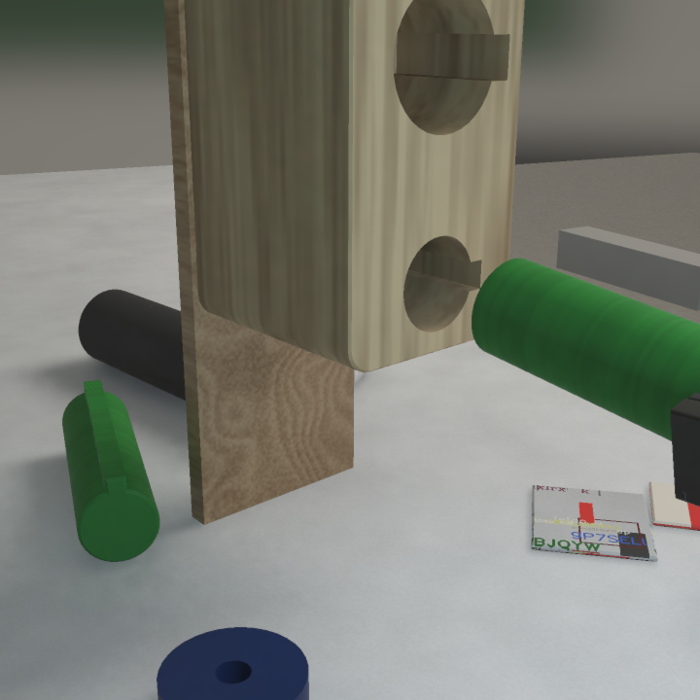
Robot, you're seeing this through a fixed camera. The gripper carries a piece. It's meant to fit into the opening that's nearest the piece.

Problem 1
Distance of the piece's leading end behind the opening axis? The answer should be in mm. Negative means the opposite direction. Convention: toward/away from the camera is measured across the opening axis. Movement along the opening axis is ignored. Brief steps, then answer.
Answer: Tip at (504, 305), opening at (438, 284)
Gap along the axis ≈ 25.1 mm
Pushed straight in, it lands at (421, 282)
Its miss has a component of 16.7 px toward the viewer
Scale that way ≈ 2.8 px/mm
Offset = 16.7 / 2.8 = 6.0 mm
Answer: -6.0
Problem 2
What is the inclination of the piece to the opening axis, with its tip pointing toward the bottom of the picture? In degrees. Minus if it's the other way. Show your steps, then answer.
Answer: Tip at (504, 305)
30 mm back along its center line: (617, 353)
If it were straight, that would be at (623, 338)
The difference has a component of 16.4 px toward the bottom of the picture
At about 5.12 px/mm, that's 16.4 / 5.12 = 3.2 mm
Its rear end leans asin(3.2 / 30) = 6° that way, so its tip points toward the top of the picture
Answer: -6
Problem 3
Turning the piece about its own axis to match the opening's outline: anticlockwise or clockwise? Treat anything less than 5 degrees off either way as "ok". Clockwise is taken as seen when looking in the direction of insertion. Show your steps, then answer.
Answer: Across its tip, its midline runs from (503, 345) to (505, 263)
Matched to the opening, that would run from (498, 347) to (510, 261)
So it's rolled about 9° anticlockwise
Answer: Clockwise
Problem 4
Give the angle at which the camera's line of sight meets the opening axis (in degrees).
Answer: 49 degrees
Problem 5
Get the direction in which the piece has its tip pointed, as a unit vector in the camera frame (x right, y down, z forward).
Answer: [-0.63, -0.35, 0.69]
